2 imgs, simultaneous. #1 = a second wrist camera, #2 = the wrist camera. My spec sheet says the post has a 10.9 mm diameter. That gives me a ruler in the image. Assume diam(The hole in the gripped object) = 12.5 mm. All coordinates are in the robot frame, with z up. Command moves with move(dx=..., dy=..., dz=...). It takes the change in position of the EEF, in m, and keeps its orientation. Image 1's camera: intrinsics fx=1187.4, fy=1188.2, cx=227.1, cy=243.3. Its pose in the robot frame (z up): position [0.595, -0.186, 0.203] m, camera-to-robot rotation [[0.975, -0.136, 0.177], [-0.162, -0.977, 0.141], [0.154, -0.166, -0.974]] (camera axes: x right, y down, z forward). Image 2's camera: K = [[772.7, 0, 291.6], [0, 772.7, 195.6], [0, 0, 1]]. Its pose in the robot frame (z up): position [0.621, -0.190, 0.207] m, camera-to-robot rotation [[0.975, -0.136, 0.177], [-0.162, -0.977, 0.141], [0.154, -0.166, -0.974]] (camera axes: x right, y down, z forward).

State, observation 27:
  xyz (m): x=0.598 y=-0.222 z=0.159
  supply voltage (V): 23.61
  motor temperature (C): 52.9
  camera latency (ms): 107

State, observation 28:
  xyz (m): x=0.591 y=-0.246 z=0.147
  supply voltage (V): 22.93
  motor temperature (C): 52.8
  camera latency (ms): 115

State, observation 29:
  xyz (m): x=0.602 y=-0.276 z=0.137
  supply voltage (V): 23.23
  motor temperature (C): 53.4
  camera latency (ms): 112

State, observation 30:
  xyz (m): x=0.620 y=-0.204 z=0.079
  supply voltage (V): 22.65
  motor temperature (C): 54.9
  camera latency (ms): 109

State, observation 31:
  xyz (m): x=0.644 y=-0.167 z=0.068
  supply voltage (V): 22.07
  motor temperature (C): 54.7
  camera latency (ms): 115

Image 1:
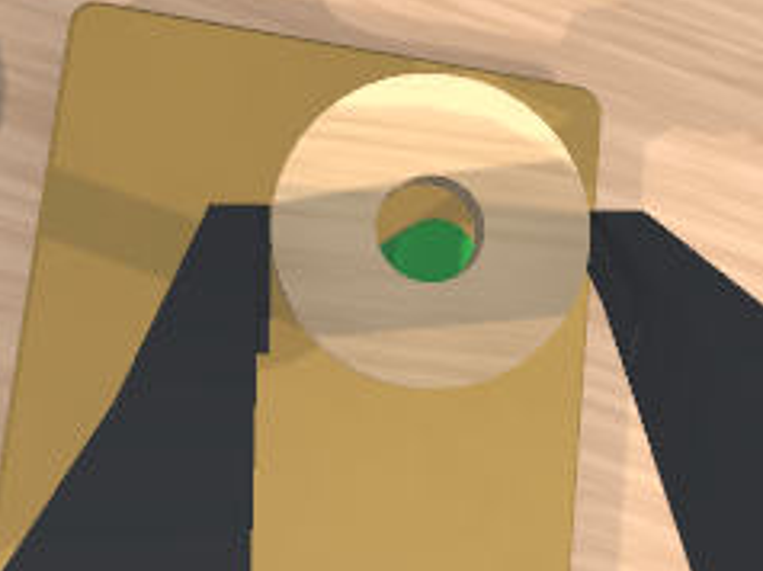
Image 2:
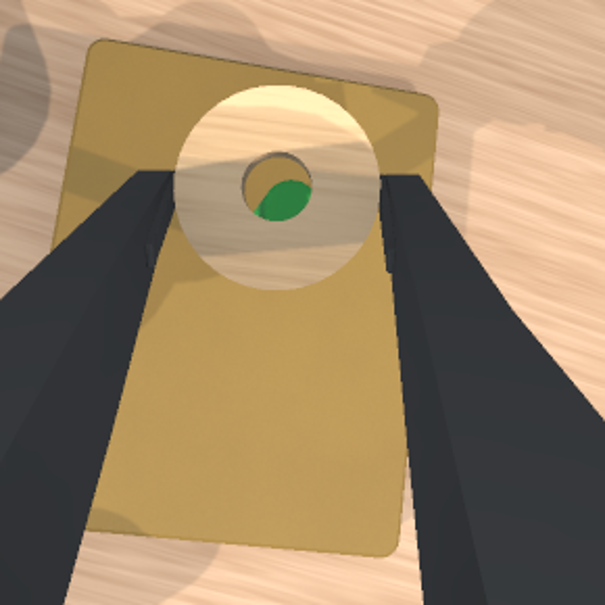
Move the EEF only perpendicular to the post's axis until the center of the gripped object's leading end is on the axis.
move(dx=0.003, dy=-0.003, dz=0.000)

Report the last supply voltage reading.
22.07 V

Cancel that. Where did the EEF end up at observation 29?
x=0.602 y=-0.276 z=0.137

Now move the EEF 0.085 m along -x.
move(dx=-0.085, dy=0.000, dz=0.000)
